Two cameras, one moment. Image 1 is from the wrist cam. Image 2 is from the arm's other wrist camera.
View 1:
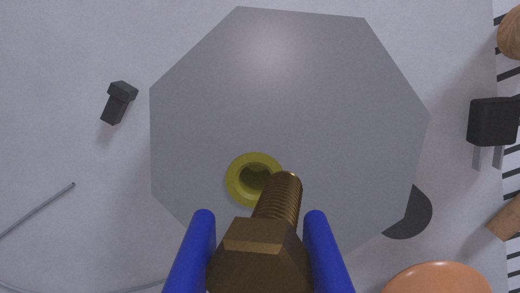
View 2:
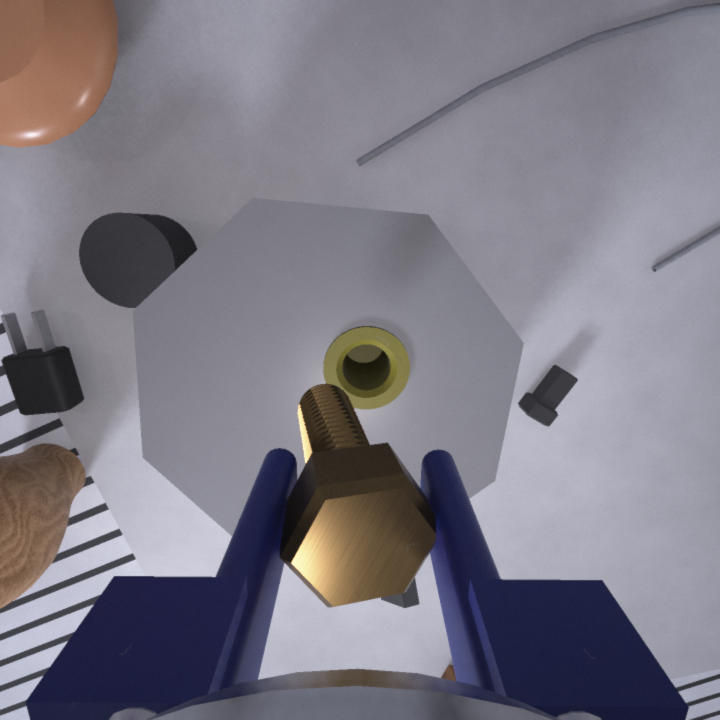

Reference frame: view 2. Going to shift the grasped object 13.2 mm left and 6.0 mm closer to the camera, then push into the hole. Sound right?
Not yet. That move goes the wrong way. Swing the grasped object's back end 10° left, pivoting on its tip. Move the grasped object 13.2 mm right and 6.0 mm closer to the camera. Then push it straight in.
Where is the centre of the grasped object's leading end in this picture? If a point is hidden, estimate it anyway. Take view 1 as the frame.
[284, 187]
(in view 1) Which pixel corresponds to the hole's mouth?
[255, 181]
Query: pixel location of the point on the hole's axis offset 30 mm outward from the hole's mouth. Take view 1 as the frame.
[251, 212]
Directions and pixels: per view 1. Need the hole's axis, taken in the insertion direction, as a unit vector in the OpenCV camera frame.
[0.03, -0.30, 0.95]
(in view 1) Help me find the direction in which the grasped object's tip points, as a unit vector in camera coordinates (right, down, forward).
[0.20, -0.29, 0.94]
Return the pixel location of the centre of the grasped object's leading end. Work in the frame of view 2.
[324, 407]
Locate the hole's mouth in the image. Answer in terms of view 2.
[366, 369]
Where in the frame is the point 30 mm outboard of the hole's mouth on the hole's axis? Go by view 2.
[370, 405]
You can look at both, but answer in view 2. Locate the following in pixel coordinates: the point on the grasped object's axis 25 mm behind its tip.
[336, 448]
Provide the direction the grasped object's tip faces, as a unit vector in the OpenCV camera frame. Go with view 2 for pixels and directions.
[-0.20, -0.29, 0.94]
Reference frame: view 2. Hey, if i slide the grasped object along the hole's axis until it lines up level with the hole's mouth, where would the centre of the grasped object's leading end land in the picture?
[327, 385]
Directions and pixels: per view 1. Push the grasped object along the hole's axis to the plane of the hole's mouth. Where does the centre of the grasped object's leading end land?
[282, 170]
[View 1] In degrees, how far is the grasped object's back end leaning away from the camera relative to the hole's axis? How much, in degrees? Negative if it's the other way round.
0
